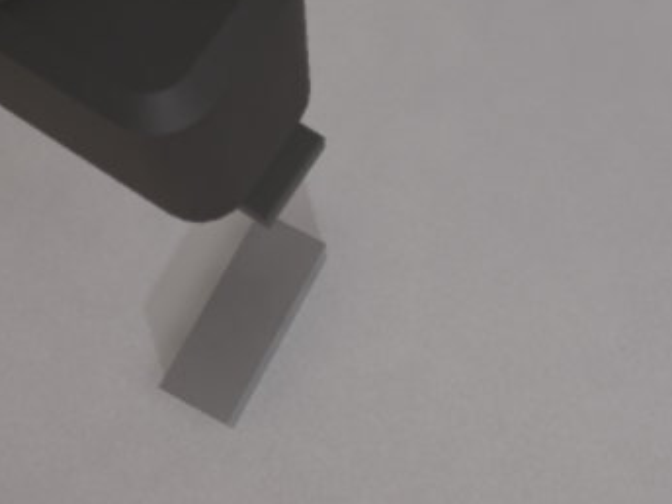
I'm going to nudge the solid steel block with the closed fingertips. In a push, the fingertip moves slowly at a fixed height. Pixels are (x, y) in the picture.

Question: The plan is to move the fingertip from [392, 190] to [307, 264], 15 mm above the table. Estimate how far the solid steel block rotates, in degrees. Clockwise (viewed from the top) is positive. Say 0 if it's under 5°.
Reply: 0
